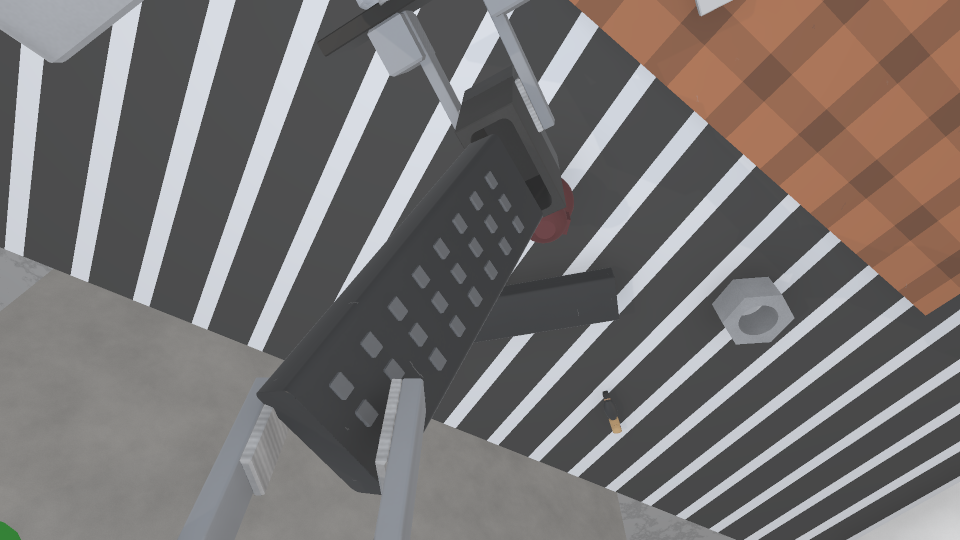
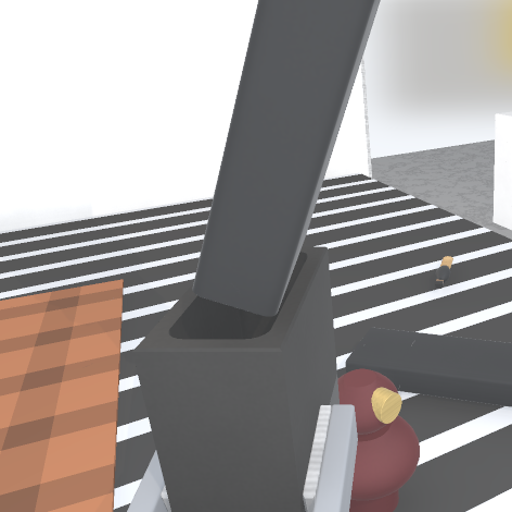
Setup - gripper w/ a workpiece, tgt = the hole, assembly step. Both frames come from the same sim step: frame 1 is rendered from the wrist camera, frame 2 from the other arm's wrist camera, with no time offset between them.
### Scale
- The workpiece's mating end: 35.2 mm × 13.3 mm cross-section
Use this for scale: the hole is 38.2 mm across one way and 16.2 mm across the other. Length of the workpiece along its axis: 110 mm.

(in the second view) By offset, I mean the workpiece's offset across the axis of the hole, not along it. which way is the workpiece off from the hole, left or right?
right
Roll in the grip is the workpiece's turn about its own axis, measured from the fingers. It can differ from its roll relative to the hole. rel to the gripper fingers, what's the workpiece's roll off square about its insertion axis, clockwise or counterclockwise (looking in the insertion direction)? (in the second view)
counterclockwise
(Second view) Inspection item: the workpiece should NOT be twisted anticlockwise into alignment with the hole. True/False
True
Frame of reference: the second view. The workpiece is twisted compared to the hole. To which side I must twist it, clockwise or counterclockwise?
Clockwise
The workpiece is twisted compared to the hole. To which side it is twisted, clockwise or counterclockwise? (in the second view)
Counterclockwise
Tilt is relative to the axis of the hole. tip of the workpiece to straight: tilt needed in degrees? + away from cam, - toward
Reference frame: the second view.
-10°
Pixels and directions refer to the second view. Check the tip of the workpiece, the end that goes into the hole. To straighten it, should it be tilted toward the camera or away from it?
Toward the camera
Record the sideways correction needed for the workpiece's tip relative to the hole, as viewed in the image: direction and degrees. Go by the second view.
Right, 19°
